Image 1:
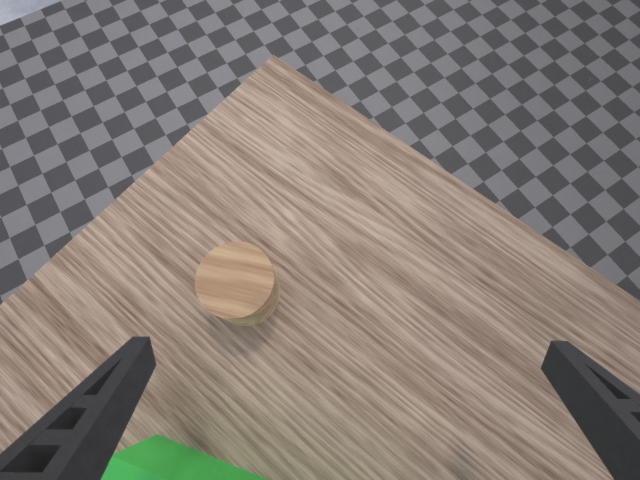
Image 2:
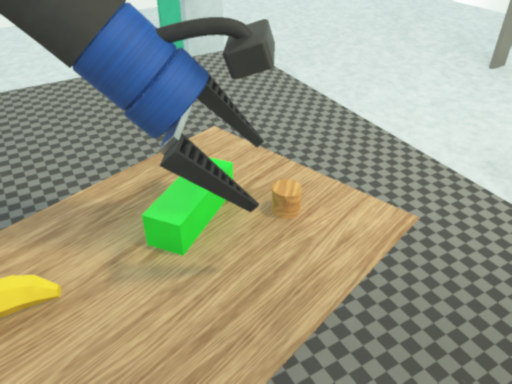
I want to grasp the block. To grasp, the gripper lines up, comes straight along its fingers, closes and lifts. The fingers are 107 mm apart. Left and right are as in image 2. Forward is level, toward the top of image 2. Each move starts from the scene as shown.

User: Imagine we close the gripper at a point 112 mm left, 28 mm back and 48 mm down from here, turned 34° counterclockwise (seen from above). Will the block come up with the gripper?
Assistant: No

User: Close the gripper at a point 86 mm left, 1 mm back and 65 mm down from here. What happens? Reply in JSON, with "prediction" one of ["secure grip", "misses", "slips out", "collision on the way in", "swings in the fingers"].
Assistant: {"prediction": "collision on the way in"}

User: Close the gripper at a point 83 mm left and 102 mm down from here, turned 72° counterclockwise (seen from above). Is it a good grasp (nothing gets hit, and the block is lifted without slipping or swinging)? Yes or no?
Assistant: No

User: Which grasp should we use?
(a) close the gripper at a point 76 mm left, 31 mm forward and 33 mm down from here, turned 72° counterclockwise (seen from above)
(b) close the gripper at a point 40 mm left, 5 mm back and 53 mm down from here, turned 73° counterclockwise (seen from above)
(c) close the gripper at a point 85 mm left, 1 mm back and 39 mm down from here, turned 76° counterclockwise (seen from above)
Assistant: (c)

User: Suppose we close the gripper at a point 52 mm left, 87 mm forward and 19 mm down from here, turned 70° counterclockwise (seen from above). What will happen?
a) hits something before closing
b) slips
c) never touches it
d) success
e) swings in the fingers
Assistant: c

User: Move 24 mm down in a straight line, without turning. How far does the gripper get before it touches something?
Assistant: All the way

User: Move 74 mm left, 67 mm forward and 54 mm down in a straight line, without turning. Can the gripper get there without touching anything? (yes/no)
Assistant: no
